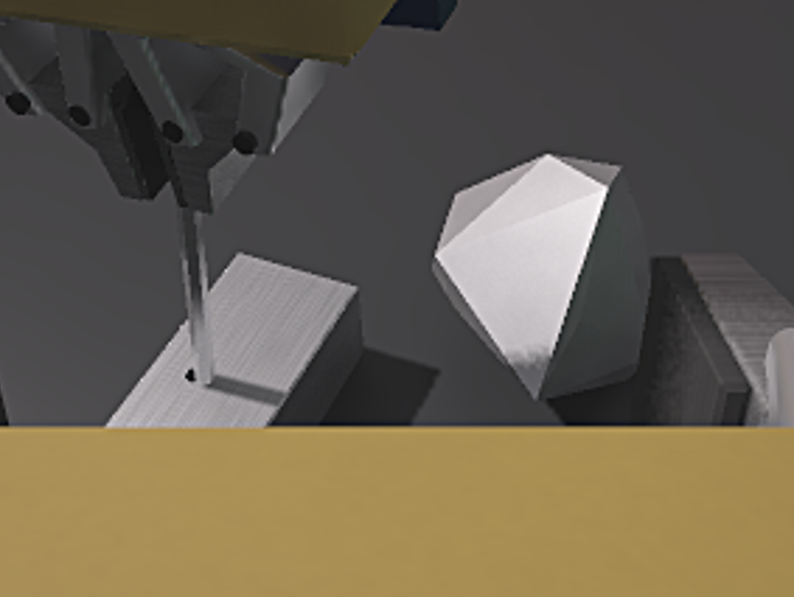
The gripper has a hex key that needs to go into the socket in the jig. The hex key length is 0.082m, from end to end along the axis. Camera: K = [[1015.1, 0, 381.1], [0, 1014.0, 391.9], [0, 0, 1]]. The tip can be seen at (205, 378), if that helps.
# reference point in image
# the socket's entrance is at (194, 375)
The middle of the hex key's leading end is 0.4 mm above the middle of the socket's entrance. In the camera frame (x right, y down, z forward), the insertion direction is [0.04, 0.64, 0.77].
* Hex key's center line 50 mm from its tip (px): (191, 238)
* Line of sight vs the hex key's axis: 40°
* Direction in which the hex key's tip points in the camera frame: [-0.07, 0.62, 0.78]
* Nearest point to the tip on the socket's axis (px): (194, 374)
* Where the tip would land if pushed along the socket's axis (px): (205, 379)
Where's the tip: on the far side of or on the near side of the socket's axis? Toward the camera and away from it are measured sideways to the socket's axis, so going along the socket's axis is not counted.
Near side
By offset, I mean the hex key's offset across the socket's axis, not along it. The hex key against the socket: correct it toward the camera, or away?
away
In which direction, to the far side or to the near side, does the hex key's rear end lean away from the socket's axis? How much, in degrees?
Near side, 3°
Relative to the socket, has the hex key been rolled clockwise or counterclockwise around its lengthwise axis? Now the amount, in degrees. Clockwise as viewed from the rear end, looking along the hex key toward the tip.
Hard to tell from this view: somewhere between 6° clockwise and 39° counterclockwise. I'd look again from closer, or from another side.
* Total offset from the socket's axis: 3.5 mm
